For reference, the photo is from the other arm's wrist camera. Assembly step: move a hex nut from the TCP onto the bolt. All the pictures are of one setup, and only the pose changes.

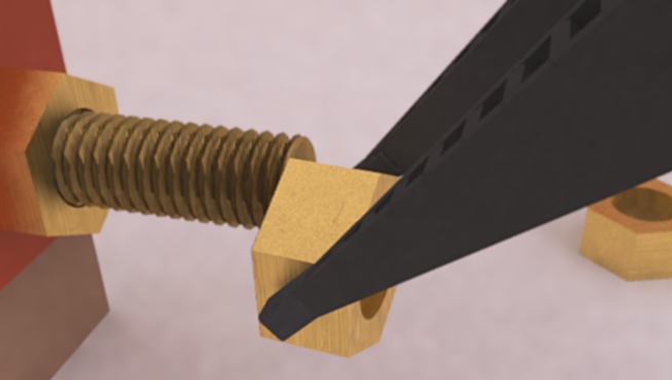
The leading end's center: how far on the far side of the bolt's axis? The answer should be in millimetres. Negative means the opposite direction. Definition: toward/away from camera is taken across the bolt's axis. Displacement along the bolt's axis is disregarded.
-6.6
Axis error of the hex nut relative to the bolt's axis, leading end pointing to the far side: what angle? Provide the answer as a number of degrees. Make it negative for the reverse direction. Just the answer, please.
+4.8
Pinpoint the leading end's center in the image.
(294, 246)
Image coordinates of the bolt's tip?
(302, 186)

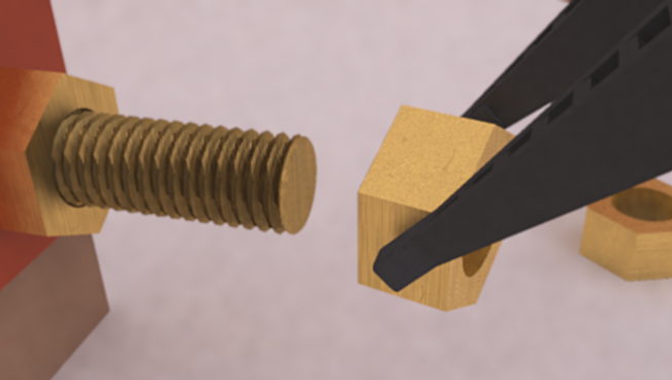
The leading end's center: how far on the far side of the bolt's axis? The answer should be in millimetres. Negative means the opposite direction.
-3.9
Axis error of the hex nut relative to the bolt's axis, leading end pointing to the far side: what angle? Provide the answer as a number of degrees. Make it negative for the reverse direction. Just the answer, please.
+11.3
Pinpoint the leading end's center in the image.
(398, 197)
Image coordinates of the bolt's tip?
(302, 186)

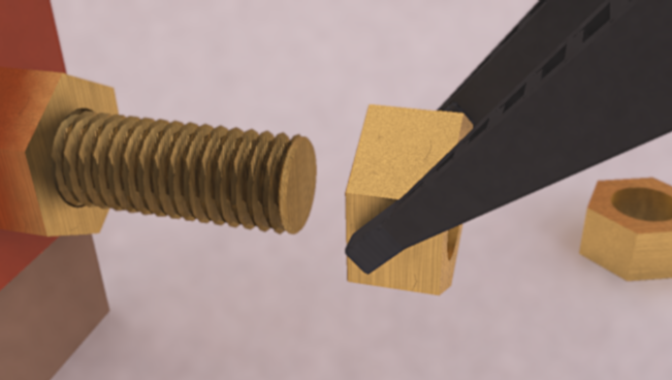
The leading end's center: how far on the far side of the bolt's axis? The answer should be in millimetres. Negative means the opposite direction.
0.0
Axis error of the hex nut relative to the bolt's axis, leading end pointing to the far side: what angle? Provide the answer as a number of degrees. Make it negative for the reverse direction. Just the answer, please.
0.0
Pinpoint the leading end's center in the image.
(368, 194)
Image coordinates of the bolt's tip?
(302, 186)

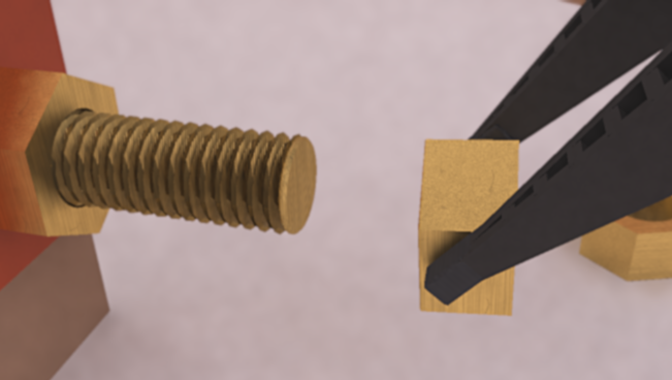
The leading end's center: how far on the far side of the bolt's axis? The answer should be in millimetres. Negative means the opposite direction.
+8.7
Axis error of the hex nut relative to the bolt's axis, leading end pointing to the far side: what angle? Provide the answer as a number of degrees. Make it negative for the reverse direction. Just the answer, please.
-3.7
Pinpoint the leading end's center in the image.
(426, 222)
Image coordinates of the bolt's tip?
(302, 186)

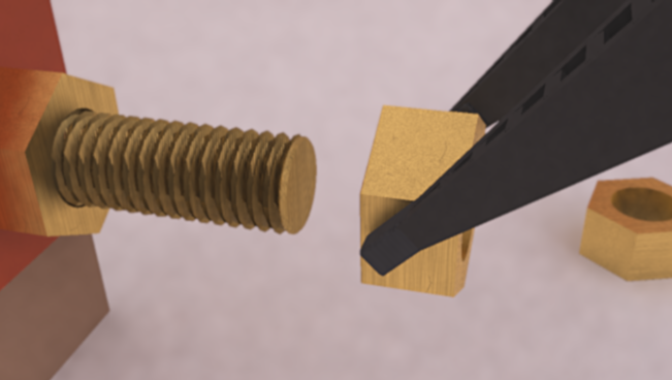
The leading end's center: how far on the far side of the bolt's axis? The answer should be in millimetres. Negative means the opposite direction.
0.0
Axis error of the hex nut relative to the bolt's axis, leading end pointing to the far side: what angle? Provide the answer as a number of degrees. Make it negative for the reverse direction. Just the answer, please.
0.0
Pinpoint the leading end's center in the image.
(381, 195)
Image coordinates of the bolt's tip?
(302, 186)

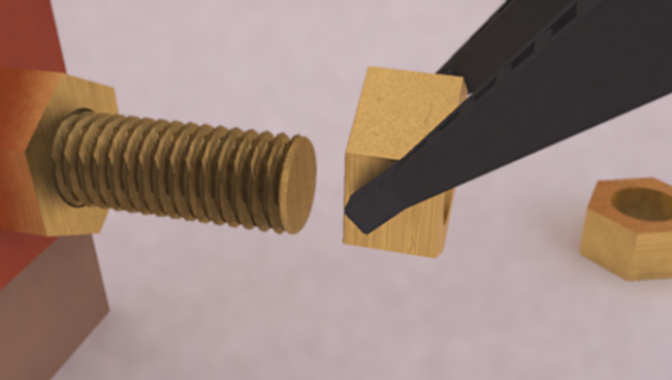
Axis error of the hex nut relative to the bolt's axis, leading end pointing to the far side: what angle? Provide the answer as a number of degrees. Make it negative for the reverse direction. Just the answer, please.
-2.9
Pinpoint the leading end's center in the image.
(364, 158)
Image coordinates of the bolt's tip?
(302, 186)

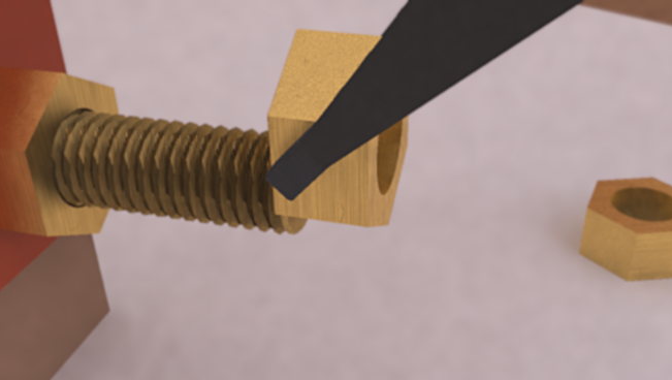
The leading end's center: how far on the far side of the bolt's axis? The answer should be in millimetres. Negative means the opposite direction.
-8.0
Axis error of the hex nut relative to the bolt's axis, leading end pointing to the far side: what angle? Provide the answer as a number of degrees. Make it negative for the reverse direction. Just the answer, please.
-0.3
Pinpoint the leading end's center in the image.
(300, 127)
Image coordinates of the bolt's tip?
(302, 186)

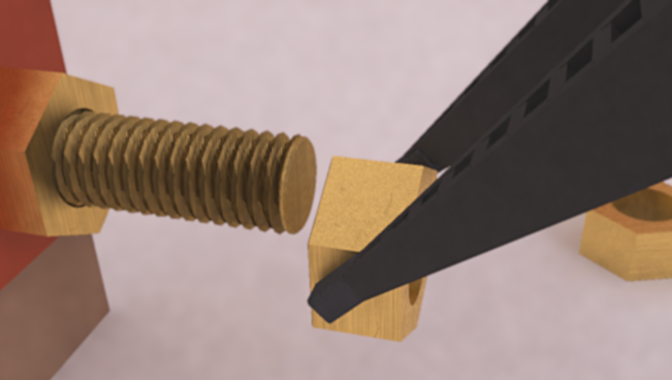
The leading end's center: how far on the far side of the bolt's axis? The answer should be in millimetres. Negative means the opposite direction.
+3.3
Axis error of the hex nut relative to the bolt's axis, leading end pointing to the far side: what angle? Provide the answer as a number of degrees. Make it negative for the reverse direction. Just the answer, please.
+0.1
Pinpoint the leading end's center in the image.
(335, 240)
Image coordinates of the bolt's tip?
(302, 186)
